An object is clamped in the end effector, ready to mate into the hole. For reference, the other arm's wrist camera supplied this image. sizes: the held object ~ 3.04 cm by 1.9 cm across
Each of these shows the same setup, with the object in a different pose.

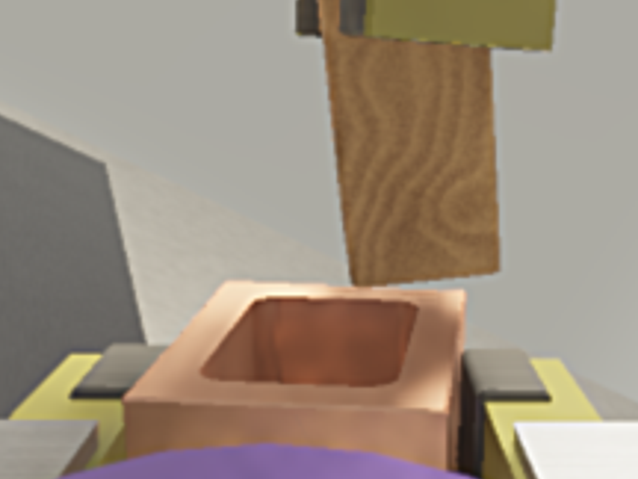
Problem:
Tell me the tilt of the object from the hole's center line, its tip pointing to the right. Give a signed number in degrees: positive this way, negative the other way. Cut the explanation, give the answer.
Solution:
+5
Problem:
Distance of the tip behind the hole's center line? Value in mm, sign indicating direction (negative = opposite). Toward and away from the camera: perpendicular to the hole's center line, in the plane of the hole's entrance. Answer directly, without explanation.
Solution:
+15.3
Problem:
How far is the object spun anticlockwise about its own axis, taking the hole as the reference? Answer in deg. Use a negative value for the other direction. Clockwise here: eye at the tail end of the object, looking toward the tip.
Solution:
+11

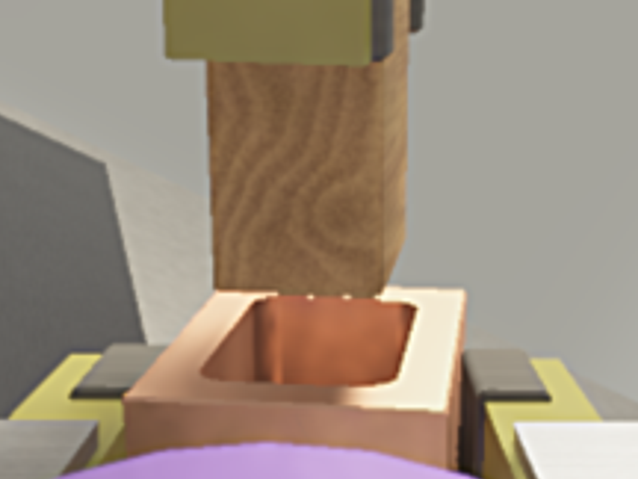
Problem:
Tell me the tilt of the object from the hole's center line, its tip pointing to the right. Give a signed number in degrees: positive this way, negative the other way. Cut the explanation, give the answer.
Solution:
0
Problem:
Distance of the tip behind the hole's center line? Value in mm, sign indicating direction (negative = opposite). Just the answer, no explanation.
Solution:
0.0
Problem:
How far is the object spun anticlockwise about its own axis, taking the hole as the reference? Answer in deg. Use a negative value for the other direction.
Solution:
0

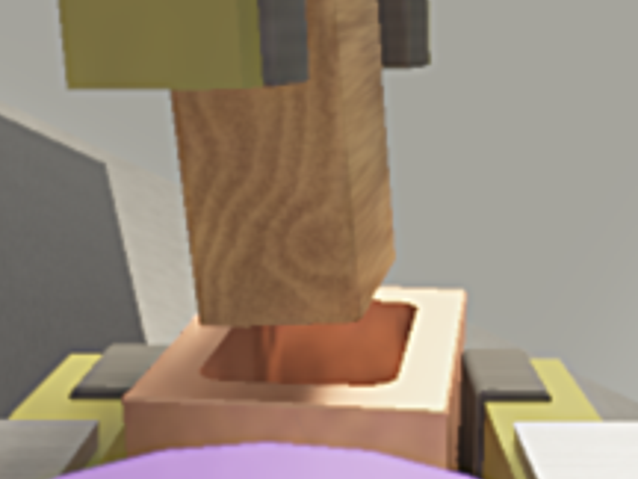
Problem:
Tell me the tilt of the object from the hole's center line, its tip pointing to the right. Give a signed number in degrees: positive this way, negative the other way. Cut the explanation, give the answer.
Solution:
+5
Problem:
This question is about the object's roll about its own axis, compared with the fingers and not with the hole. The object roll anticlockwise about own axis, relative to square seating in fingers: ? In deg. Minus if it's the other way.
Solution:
+10
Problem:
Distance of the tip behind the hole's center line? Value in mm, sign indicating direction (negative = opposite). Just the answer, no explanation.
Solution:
+2.9
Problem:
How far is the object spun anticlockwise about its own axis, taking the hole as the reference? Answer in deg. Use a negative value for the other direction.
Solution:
-2

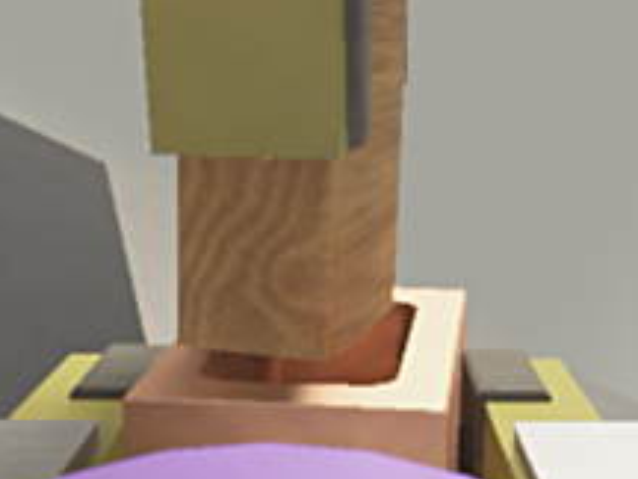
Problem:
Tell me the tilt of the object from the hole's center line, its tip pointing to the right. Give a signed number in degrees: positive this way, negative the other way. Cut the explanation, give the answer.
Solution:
-2
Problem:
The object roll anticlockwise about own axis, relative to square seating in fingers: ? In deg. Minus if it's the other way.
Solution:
-8
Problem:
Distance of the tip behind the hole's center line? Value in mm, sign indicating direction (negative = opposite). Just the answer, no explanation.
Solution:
+2.3
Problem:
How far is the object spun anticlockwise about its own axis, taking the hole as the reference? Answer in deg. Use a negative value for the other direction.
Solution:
-8

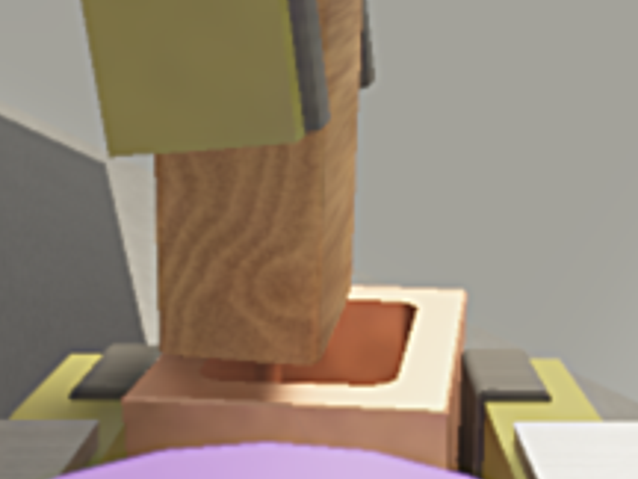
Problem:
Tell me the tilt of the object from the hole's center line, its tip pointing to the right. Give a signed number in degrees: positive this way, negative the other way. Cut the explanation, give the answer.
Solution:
-2
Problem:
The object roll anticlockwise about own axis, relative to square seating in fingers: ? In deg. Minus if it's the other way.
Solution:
0
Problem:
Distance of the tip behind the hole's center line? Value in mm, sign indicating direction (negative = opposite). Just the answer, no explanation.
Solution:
+5.3
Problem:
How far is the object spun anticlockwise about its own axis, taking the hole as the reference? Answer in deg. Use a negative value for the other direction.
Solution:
0

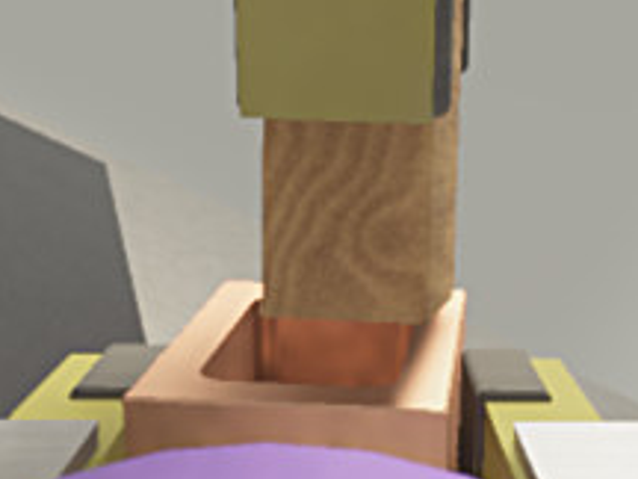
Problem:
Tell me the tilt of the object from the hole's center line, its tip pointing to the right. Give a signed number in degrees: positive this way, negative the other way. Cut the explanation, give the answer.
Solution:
-1
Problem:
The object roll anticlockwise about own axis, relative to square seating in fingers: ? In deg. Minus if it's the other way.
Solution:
-3
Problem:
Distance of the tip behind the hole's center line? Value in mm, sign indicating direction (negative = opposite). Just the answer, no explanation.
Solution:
-1.4
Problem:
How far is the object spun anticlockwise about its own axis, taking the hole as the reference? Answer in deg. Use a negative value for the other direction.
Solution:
-3

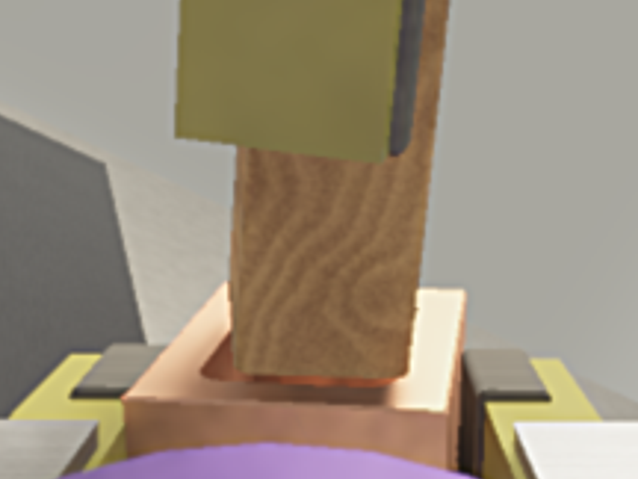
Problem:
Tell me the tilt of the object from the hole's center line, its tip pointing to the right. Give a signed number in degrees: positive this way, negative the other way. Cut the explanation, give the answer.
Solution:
-5
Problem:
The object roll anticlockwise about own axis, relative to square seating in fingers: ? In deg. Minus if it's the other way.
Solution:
+15
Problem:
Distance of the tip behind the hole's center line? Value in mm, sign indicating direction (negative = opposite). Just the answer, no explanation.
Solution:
-6.0
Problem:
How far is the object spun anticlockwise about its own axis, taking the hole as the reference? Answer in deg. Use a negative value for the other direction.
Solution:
+15

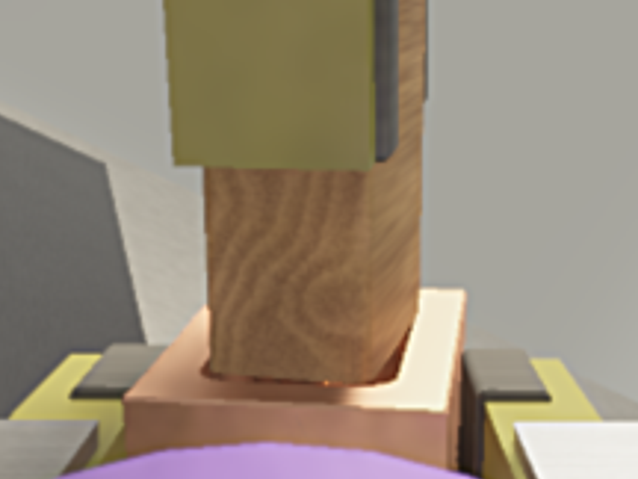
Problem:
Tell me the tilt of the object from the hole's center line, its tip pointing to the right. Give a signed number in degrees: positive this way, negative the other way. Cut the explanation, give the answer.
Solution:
0
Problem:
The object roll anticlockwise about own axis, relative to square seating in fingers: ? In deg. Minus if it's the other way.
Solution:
-7
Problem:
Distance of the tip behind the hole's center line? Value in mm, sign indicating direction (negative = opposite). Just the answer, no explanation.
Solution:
-0.9
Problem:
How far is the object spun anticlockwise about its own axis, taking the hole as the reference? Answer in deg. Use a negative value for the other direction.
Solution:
-7
